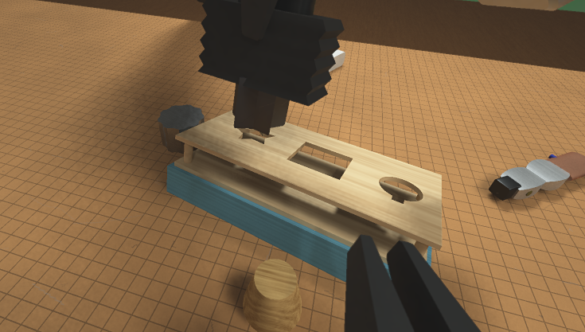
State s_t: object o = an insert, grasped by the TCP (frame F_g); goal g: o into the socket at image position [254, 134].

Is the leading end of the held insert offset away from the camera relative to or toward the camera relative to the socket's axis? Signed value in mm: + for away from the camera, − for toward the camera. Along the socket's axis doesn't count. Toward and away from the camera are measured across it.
-54
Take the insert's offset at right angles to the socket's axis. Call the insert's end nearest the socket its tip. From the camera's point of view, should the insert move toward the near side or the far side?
Toward the far side.
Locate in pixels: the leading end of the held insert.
(256, 123)
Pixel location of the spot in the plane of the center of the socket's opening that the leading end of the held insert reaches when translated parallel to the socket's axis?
(246, 182)
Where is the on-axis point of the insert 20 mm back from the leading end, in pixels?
(263, 76)
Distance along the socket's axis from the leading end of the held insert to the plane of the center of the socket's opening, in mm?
30 mm
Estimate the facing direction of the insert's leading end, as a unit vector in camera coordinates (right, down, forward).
[-0.15, 0.89, 0.43]
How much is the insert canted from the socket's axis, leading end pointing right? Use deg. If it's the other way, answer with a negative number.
0
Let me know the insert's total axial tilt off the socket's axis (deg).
0
